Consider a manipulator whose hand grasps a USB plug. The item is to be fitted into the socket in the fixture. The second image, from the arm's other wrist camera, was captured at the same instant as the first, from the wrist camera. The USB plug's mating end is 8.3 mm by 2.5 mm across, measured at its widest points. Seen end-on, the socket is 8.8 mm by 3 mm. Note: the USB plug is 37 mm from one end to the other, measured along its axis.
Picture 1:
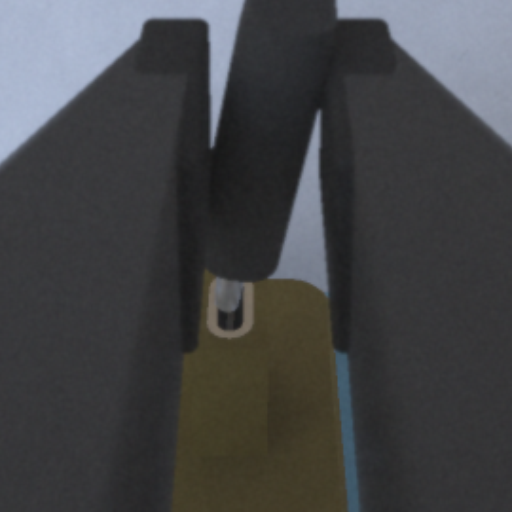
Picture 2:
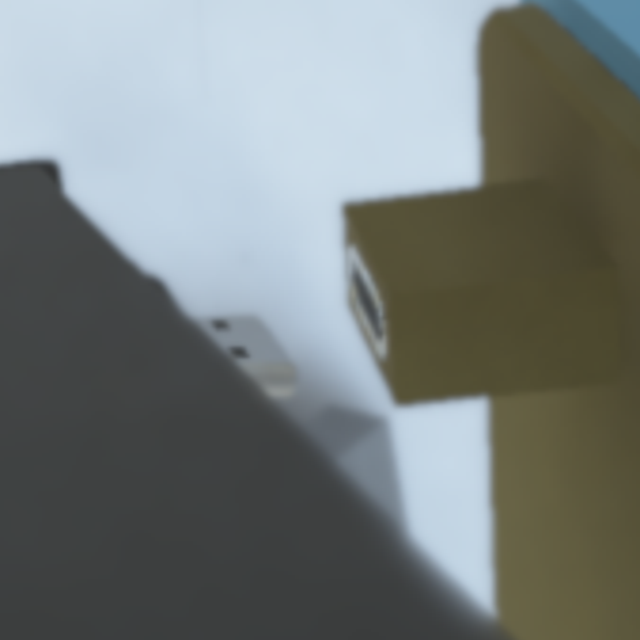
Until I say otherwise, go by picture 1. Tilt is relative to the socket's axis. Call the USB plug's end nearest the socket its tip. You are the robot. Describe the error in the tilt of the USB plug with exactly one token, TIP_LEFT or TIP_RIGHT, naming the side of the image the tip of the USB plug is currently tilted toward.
TIP_LEFT
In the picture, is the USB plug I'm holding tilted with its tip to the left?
Yes
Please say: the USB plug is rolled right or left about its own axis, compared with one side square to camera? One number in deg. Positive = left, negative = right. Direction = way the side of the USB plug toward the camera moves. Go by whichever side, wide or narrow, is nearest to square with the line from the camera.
-7.6
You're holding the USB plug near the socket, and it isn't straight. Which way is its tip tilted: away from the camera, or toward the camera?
away
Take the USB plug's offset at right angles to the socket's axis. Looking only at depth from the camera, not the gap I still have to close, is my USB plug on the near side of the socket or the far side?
It's on the near side.
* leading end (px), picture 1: (227, 282)
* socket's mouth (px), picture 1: (230, 305)
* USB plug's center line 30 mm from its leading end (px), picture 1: (279, 58)
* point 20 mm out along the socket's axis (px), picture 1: (228, 151)
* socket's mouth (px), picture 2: (366, 300)
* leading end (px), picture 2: (275, 353)
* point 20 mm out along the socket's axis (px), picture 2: (77, 334)
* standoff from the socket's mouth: 7 mm
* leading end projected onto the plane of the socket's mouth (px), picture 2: (386, 340)
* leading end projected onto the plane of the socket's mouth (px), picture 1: (228, 338)
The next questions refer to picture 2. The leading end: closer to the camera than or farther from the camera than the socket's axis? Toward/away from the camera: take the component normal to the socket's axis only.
closer
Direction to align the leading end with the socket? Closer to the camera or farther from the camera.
farther
